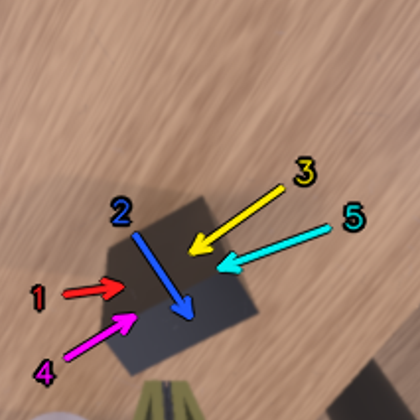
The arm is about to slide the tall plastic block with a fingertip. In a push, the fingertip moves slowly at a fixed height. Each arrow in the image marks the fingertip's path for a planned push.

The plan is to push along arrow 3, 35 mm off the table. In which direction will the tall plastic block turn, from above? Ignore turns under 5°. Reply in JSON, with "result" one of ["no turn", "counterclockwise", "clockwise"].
{"result": "no turn"}
